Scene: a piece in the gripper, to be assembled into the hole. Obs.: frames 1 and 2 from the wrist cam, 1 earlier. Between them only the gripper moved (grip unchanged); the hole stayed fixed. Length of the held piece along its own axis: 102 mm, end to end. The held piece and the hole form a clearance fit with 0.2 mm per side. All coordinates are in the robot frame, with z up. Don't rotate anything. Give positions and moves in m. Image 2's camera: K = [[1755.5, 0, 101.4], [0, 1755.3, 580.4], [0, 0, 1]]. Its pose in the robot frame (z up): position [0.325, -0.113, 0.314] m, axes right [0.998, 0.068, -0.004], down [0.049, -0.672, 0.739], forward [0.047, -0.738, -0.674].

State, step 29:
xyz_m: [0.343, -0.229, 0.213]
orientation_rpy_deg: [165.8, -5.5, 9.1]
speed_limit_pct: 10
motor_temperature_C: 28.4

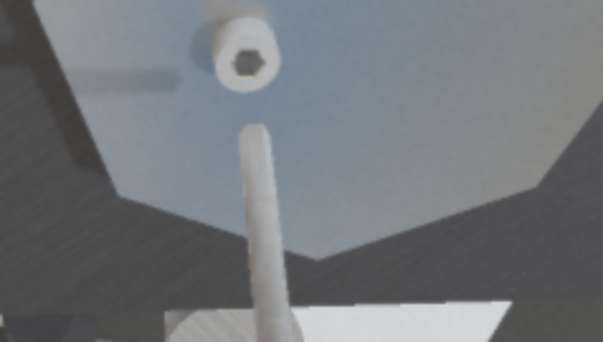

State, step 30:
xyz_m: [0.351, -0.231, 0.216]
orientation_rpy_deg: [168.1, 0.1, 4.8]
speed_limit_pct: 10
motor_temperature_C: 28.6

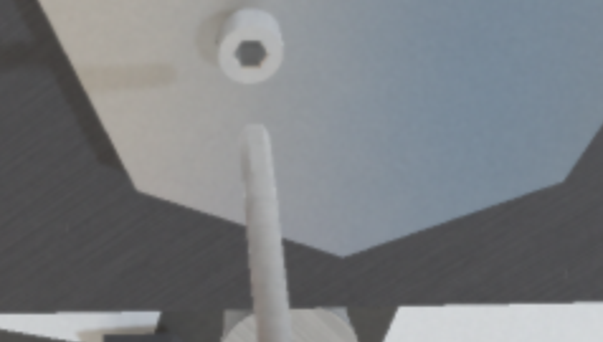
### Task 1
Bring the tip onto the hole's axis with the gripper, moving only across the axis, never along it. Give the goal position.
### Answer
[0.351, -0.227, 0.216]
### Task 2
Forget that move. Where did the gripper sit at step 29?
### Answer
[0.343, -0.229, 0.213]
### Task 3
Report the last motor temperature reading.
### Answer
28.6 C
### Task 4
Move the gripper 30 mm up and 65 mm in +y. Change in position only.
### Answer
[0.000, 0.065, 0.030]
